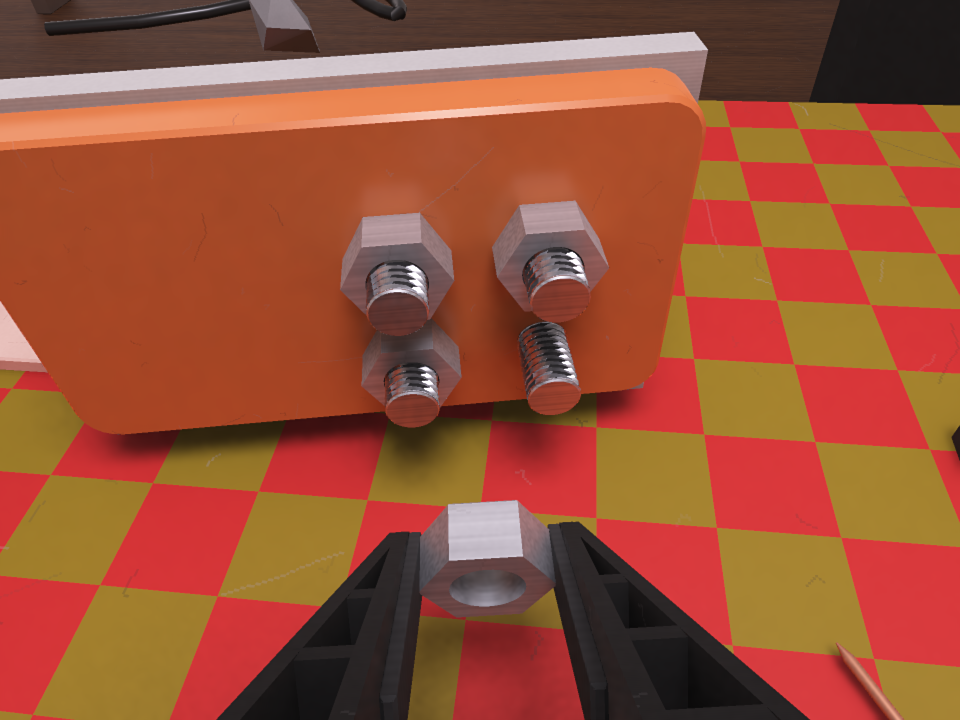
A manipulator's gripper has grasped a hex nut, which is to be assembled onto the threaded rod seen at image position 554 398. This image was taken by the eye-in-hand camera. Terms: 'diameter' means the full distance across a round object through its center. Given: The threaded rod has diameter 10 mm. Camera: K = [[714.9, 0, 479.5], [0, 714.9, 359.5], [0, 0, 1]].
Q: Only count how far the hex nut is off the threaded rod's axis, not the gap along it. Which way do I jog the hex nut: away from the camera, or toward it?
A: away

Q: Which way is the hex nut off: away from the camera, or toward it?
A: toward

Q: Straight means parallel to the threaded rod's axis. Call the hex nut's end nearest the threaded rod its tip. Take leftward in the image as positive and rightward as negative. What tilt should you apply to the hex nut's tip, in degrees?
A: 2°

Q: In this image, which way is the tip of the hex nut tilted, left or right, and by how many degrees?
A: Right, 2 degrees

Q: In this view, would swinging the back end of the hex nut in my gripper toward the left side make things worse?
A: Yes

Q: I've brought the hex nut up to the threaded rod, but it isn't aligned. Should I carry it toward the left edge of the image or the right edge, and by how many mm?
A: The right edge, 14.3 mm
